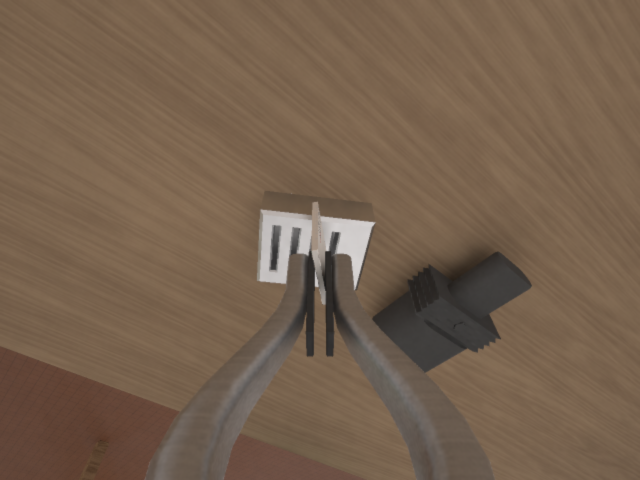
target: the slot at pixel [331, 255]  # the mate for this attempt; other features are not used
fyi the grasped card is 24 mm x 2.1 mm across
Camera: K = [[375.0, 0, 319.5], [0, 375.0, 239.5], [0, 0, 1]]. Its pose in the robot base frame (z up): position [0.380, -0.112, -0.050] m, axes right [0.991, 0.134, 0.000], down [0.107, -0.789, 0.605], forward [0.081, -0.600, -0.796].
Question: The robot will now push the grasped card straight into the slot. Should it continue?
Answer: Not yet. Tilt the grasped card's tail end 3 degrees further from the camera, pivoting on its leading end. Roll it 16 degrees clockwise, as seen from its tail end. Shift the grasped card 4.8 mm to the right and 15.8 mm further from the camera. Then slide it straight in.
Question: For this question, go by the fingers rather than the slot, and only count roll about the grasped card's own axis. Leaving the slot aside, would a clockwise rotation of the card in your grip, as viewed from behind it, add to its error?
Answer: No
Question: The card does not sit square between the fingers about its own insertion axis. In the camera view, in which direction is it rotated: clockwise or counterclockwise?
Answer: Counterclockwise
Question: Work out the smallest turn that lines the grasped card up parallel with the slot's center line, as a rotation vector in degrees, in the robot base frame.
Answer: [3, 0, 0]
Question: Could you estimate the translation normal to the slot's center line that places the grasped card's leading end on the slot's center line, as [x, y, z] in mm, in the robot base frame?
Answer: [7.2, -14.8, 0.0]
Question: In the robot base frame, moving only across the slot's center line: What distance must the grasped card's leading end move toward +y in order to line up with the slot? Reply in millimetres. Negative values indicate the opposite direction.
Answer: -14.8
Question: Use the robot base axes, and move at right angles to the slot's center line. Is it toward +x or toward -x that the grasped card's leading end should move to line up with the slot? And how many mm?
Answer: +x, 7.2 mm
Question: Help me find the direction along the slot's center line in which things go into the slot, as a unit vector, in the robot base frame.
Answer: [0.00, 0.00, -1.00]
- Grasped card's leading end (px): (319, 227)
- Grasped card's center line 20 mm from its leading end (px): (320, 257)
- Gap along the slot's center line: 1.1 mm
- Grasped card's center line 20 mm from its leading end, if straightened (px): (319, 259)
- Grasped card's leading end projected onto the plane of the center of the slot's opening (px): (319, 226)
